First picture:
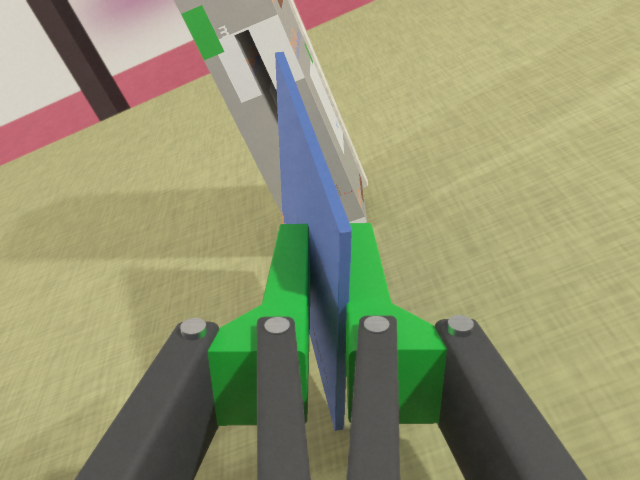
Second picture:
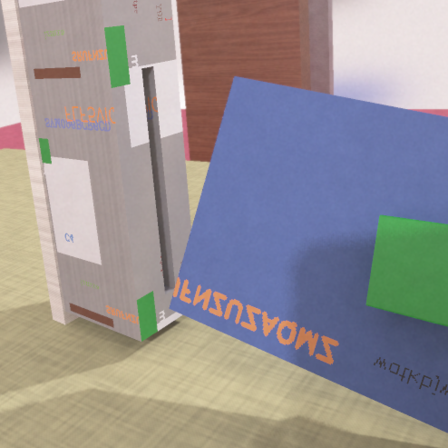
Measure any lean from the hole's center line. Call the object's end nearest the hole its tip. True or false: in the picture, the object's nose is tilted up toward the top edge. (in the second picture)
True
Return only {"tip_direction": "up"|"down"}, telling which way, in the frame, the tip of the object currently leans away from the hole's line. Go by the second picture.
{"tip_direction": "up"}
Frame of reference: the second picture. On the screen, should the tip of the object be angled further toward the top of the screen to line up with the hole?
No
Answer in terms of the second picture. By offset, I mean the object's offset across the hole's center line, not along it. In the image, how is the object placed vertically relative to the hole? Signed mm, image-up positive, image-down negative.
-0.8 mm
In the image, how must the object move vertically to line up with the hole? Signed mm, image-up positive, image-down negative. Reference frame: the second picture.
+0.8 mm
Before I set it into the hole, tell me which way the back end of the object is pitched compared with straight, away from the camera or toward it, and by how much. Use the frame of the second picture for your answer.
Away from the camera by 12°
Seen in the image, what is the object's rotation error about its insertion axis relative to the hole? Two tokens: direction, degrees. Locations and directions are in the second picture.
clockwise 21
